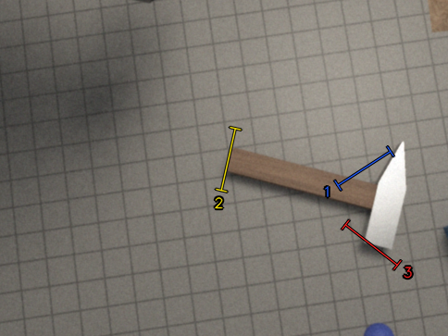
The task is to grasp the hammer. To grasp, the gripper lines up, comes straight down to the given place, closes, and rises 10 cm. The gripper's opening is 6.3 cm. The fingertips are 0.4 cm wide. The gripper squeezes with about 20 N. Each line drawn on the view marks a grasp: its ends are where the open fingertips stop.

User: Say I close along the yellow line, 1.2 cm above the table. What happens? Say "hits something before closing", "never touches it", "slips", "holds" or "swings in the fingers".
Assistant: slips
